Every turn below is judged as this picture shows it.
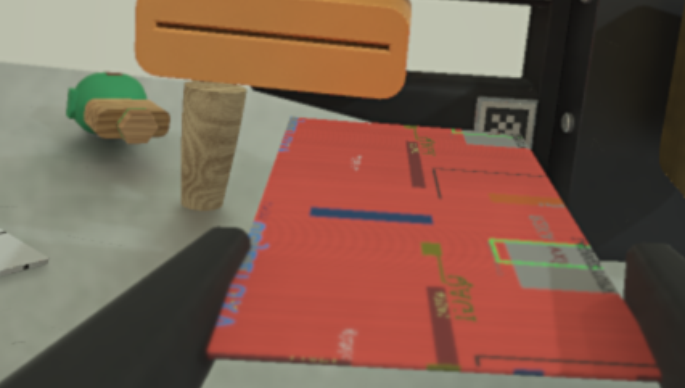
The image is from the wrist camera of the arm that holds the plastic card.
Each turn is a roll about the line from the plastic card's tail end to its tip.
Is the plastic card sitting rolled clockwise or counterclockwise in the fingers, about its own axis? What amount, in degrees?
clockwise, 5 deg

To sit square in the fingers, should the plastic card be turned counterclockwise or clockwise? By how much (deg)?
counterclockwise, 5 deg
